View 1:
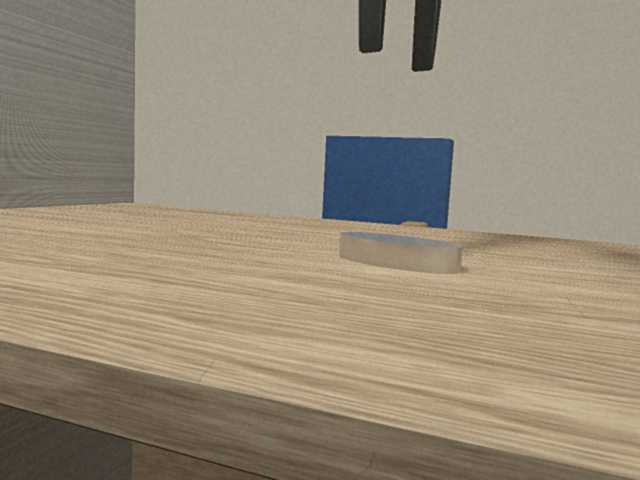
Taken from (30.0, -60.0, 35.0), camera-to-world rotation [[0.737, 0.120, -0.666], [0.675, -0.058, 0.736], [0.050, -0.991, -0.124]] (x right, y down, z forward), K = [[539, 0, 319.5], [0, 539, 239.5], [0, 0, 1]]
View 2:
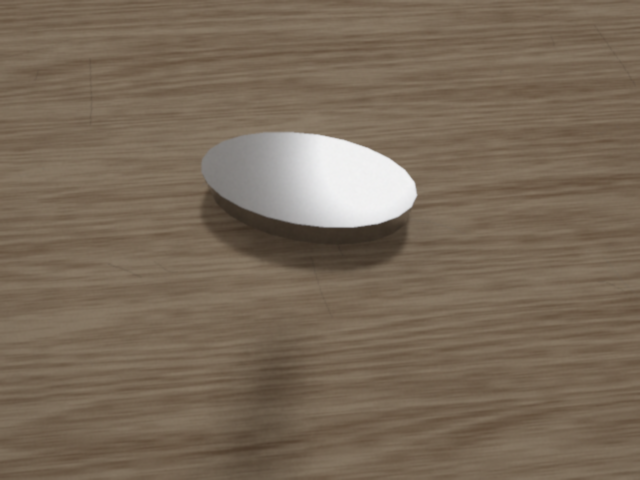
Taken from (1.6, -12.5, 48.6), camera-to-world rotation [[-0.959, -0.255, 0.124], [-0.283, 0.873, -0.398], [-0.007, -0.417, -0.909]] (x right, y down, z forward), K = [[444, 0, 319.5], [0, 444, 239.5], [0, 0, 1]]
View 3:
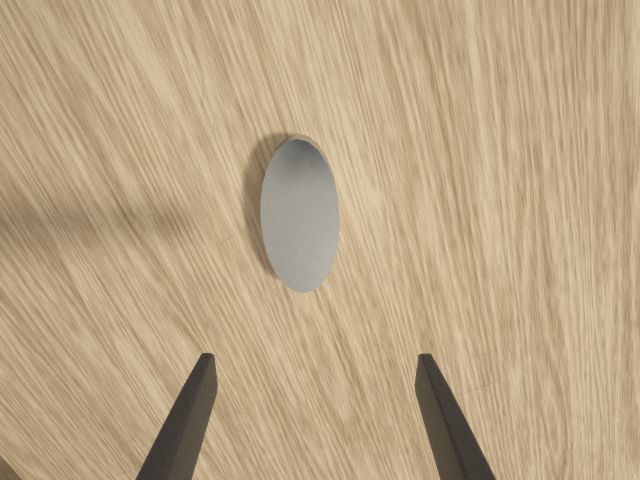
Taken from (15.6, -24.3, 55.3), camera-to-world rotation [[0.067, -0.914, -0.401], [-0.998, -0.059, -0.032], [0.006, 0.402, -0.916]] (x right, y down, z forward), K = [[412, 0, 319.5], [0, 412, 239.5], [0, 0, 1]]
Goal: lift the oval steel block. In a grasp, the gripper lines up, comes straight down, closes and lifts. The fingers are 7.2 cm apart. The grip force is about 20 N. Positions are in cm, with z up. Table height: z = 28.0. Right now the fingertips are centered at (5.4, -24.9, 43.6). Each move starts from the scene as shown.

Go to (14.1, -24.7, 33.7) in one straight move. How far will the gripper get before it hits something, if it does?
All the way

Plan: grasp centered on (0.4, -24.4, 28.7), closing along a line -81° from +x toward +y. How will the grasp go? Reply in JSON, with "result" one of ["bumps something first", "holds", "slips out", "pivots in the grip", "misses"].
{"result": "slips out"}

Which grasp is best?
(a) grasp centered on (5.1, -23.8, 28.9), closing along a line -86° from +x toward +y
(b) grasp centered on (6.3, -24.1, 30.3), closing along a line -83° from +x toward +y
(a)

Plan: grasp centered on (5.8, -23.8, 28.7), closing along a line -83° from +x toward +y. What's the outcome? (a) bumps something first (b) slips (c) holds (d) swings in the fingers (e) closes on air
c

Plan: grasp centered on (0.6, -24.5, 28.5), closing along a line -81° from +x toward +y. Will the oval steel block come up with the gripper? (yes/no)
no

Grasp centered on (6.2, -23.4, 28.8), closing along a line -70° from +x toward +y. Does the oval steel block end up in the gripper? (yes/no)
yes

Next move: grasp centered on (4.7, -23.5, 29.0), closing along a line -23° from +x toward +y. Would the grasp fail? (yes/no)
yes

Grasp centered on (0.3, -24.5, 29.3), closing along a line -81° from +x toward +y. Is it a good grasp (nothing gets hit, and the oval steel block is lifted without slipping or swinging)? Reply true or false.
false

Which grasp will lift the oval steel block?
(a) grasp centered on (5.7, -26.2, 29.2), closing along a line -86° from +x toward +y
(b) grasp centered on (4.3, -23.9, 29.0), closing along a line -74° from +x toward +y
(b)

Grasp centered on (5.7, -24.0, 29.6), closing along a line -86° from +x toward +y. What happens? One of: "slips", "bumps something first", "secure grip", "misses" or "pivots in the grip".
secure grip

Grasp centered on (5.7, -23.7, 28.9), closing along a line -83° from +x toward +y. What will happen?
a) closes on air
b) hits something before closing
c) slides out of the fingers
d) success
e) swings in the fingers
d

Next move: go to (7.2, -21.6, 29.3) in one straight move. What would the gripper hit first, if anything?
The oval steel block
